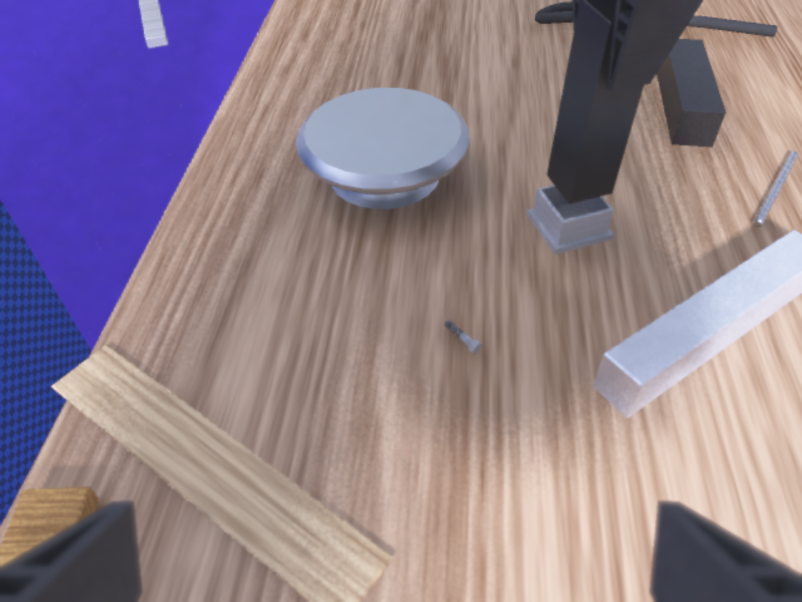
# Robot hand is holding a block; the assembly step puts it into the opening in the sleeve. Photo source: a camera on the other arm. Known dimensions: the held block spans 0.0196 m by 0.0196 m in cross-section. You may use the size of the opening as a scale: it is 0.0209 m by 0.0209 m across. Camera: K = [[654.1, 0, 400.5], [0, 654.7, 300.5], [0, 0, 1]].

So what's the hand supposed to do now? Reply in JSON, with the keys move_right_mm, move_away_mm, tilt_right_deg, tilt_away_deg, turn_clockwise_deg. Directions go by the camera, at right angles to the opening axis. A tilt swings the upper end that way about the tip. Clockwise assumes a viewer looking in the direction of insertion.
{"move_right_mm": -0.4, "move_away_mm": -0.1, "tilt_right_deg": -1, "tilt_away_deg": 1, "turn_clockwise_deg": 0}
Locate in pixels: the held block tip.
[578, 184]
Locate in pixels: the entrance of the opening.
[574, 198]
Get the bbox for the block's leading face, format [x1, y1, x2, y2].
[546, 166, 612, 204]
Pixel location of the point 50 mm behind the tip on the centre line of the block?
[605, 73]
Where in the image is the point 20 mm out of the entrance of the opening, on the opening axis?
[583, 158]
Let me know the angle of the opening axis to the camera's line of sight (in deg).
53 deg
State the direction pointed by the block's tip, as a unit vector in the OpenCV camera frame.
[0.02, 0.66, 0.75]
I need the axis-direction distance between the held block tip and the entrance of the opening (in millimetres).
7.1 mm
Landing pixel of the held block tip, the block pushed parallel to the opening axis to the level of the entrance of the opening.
[575, 198]
